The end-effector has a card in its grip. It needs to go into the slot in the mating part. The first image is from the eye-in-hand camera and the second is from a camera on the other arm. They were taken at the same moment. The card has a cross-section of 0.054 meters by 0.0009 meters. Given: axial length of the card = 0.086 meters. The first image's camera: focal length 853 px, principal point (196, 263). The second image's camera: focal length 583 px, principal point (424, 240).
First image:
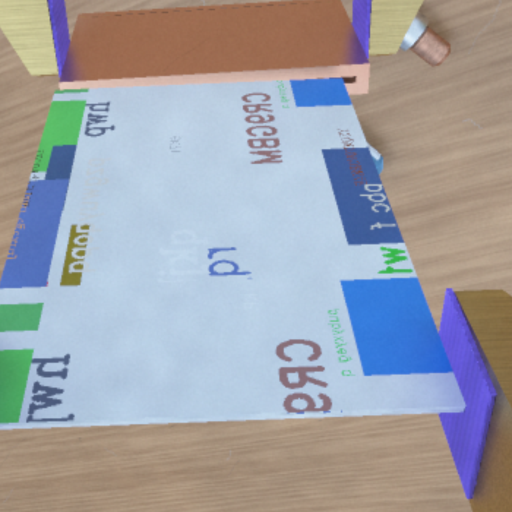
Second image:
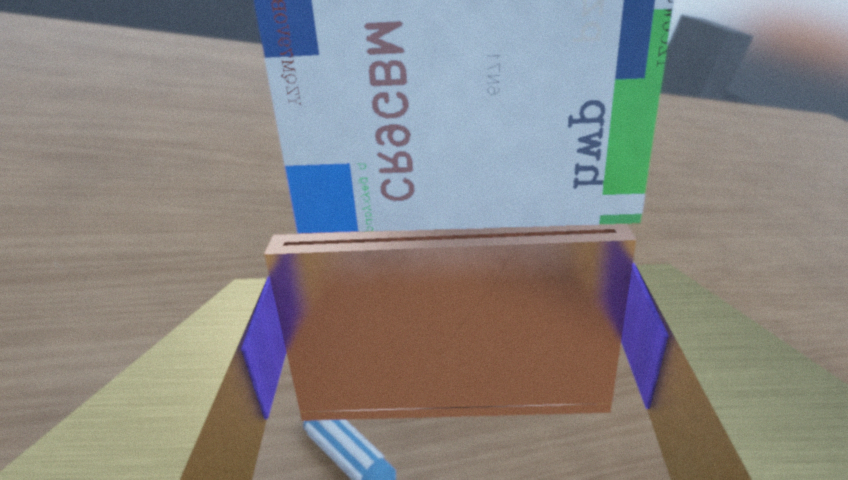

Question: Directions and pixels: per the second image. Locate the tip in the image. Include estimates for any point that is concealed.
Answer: (466, 227)
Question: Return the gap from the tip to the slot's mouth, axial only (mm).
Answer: 2.7
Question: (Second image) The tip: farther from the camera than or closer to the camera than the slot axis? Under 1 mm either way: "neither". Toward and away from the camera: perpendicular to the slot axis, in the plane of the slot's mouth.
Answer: Closer
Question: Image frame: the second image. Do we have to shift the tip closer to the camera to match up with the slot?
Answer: No
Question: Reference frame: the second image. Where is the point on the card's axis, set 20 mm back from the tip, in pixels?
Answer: (463, 104)
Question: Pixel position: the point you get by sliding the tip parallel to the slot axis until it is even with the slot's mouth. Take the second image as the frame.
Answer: (466, 242)
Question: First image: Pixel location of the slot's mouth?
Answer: (214, 88)
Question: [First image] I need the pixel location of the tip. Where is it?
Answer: (198, 85)
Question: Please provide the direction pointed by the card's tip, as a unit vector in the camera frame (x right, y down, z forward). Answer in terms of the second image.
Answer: [0.05, 0.86, 0.50]
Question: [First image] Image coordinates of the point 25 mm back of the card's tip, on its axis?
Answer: (201, 148)
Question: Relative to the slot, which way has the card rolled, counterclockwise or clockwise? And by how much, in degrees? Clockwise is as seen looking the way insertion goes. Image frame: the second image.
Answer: 1° clockwise
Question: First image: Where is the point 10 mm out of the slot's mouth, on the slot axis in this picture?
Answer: (216, 110)
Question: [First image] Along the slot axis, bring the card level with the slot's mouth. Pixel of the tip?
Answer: (198, 79)
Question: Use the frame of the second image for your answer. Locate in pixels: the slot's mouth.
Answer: (447, 237)
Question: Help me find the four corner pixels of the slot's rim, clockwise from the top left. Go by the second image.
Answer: (289, 241), (608, 229), (610, 233), (288, 245)
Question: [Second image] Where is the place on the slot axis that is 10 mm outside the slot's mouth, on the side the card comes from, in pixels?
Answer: (445, 181)
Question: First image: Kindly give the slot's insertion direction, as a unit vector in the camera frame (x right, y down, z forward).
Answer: [-0.01, -0.58, 0.81]
